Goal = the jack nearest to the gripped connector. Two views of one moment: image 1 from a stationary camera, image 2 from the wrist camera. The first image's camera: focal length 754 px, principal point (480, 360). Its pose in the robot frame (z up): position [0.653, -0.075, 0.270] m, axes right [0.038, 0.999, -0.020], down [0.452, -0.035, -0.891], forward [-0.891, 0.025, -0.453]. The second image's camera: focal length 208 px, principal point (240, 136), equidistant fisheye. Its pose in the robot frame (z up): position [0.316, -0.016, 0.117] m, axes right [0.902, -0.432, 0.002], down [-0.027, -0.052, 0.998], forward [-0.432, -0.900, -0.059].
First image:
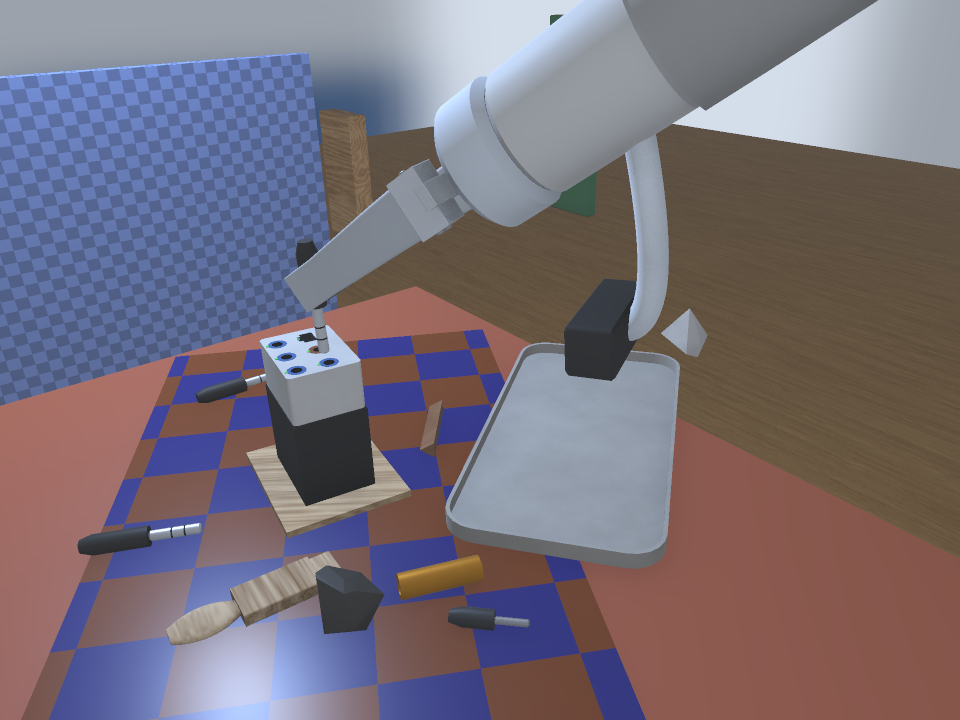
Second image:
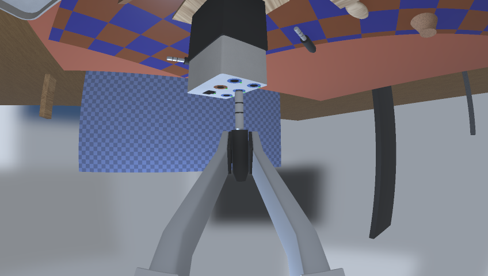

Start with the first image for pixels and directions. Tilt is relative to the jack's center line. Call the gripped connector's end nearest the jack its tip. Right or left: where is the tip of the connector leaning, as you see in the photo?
right

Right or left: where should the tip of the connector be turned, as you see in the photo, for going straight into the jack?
left

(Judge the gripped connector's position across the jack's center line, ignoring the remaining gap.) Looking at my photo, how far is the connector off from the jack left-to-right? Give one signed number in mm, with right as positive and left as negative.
-1.8 mm

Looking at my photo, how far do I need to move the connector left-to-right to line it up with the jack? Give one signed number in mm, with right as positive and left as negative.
+1.8 mm

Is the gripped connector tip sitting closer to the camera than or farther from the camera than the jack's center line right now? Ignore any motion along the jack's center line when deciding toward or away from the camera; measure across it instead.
closer

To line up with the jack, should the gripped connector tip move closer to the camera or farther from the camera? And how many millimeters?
2.9 mm farther
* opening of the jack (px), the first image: (329, 362)
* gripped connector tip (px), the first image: (324, 351)
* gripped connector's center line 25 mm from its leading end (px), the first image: (317, 313)
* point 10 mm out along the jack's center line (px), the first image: (327, 347)
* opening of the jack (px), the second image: (234, 80)
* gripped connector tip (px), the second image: (238, 91)
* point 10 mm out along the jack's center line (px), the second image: (234, 93)
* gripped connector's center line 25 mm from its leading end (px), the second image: (239, 123)
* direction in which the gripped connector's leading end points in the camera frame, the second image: [-0.02, -1.00, 0.01]
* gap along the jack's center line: 8.6 mm
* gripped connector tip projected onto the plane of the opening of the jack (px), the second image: (238, 80)
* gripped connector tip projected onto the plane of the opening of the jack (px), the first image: (326, 364)

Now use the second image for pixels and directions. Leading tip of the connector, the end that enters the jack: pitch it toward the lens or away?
Away

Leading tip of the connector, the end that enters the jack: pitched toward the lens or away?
Toward the lens
